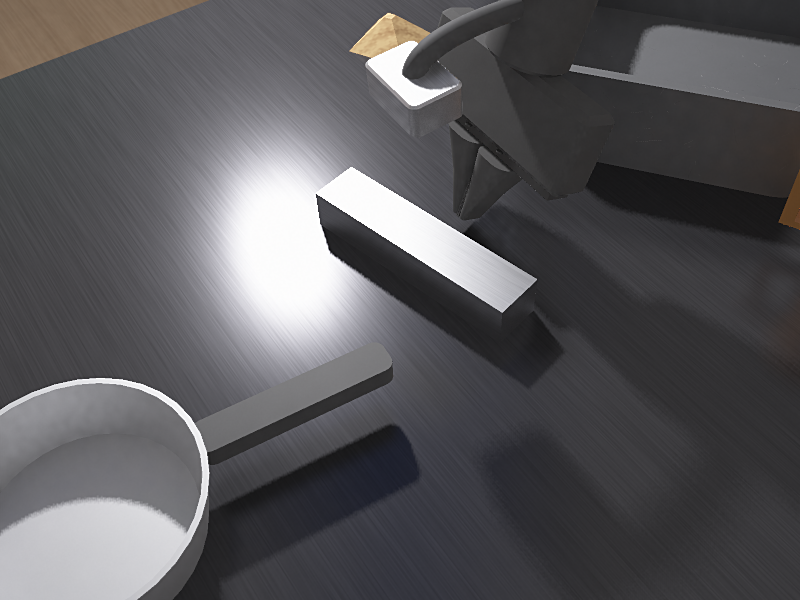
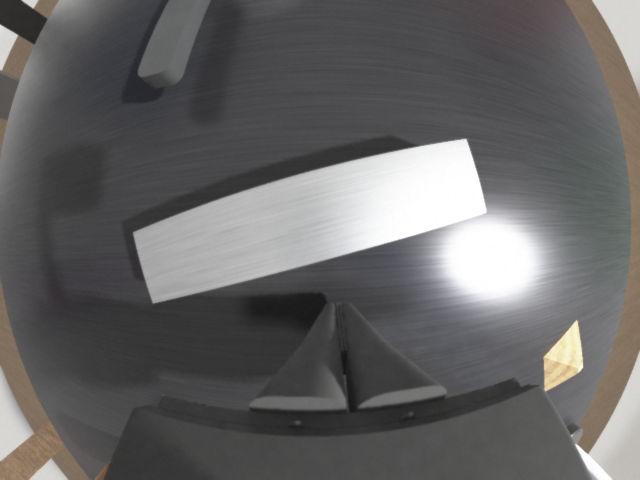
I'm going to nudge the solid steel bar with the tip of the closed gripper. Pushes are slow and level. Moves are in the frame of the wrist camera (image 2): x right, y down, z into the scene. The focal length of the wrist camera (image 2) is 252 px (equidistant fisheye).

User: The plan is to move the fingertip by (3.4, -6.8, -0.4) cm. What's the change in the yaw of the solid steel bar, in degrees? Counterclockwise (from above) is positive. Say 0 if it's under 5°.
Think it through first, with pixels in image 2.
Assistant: The push goes from (337, 315) to (406, 181).
In image 2, it goes mostly up.
The center of mass is at (305, 219).
The push's line passes right of the center of mass.
Pushing up, right of the center of mass, turns it counterclockwise.
Answer: 19

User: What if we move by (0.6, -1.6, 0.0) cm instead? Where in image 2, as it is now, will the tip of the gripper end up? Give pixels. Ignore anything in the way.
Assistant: (350, 283)

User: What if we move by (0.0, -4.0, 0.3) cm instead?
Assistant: (338, 235)

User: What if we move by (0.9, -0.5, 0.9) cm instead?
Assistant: (353, 301)
